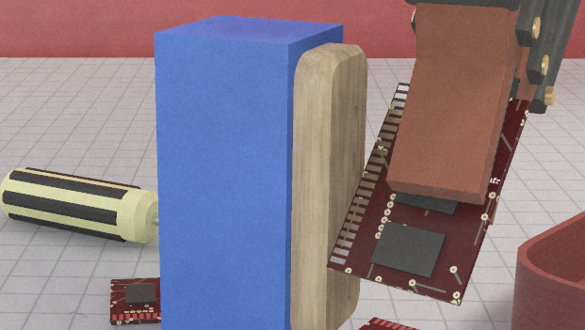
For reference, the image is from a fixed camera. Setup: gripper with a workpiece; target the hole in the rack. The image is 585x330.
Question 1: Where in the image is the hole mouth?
(352, 205)
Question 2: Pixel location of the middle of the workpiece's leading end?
(364, 173)
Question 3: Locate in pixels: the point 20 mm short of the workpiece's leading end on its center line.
(448, 190)
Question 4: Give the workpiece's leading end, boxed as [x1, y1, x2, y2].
[326, 83, 400, 267]
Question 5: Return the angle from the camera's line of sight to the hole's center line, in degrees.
70.0
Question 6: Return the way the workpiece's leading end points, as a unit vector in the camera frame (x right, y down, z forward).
[-0.77, -0.17, 0.62]
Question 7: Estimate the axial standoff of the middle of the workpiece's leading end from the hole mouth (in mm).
2.6
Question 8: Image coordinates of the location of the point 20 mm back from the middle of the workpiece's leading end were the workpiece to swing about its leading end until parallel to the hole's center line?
(454, 186)
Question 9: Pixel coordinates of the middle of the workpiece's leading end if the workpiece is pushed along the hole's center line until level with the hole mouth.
(353, 171)
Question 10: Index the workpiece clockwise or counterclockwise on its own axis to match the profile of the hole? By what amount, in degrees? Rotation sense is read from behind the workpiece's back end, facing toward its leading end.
38.9° counterclockwise
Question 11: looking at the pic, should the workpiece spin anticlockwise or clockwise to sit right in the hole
anticlockwise
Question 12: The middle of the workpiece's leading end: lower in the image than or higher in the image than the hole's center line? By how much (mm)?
7.4 mm higher
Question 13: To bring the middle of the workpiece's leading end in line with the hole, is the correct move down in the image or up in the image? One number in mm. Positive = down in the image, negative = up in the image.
7.4
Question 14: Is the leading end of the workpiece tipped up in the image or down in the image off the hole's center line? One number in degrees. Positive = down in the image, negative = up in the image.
-3.1
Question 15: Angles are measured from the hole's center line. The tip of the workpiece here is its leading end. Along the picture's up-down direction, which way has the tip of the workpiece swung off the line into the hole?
Upward
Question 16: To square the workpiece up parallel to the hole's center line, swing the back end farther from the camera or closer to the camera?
Farther
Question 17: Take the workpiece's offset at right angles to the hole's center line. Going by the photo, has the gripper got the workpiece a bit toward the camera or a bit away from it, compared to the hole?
A bit toward the camera, 2.8 mm.
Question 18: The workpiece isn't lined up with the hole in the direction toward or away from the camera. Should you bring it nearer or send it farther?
Farther
